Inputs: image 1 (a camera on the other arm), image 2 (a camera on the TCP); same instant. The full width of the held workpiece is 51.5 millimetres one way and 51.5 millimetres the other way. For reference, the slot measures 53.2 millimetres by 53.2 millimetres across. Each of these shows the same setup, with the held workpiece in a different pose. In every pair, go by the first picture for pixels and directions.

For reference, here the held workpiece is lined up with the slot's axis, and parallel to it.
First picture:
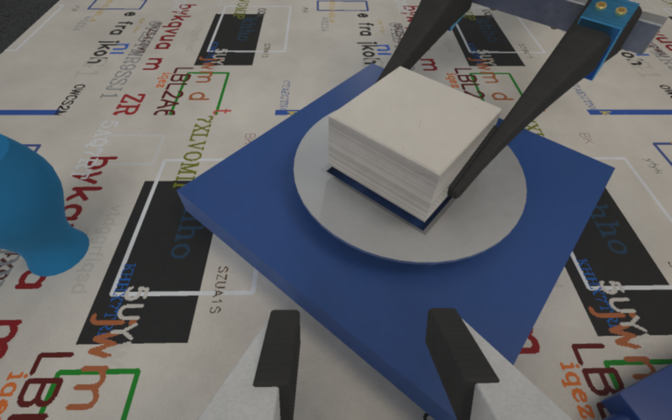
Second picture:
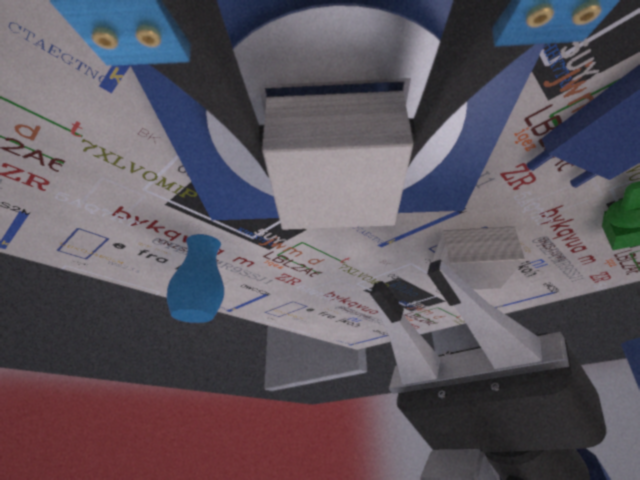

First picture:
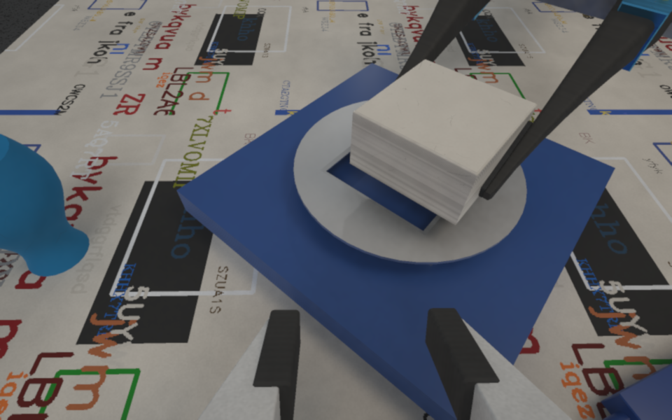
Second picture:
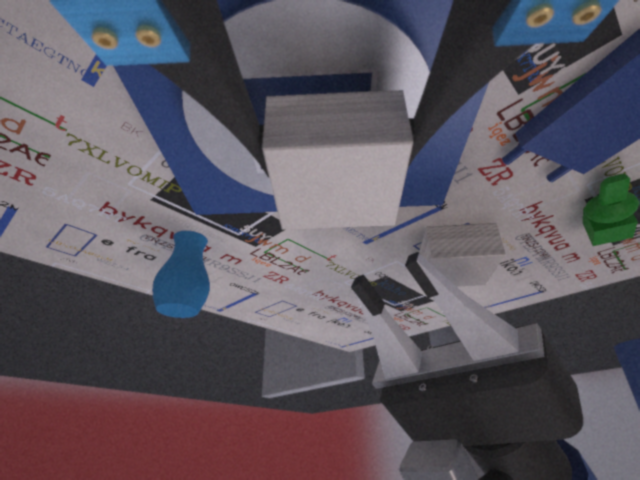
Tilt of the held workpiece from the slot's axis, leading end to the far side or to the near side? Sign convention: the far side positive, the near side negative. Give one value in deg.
0
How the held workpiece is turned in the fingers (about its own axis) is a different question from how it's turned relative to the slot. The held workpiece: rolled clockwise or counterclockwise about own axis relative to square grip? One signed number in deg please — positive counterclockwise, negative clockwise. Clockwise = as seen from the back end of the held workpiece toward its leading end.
0
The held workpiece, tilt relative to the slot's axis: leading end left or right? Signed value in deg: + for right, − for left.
0
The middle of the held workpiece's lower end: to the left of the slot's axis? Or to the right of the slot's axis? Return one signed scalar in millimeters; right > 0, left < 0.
10.9
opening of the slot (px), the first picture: [405, 166]
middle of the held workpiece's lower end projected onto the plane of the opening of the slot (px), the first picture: [426, 176]
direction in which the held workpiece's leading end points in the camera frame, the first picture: [-0.01, 0.63, 0.77]
